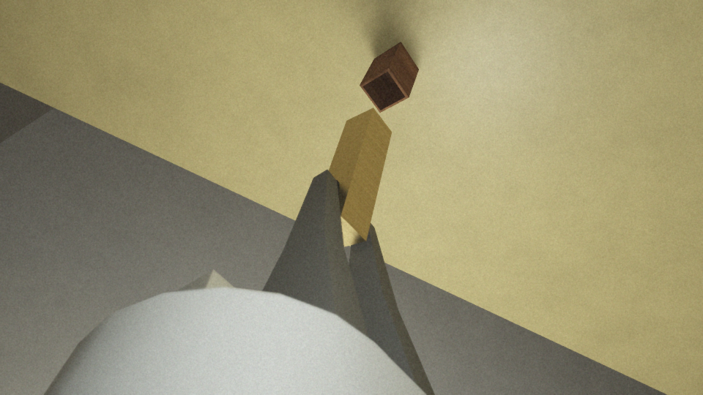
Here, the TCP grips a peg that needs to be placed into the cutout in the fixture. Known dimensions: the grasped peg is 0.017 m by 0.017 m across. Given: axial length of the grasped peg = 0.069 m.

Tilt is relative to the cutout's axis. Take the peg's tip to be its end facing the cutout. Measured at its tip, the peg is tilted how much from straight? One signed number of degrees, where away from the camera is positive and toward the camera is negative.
-3°
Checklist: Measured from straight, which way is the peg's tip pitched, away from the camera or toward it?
The tip is pitched 3° toward the camera.
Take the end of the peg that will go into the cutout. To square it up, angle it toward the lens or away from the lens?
Away from the lens
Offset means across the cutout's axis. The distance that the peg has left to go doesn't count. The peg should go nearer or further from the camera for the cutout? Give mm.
Nearer, 4 mm.
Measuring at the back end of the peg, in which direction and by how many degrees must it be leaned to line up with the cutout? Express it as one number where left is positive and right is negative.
+5°
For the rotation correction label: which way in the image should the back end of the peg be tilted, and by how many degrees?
Left, 5°
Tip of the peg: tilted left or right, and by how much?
Left by 5°
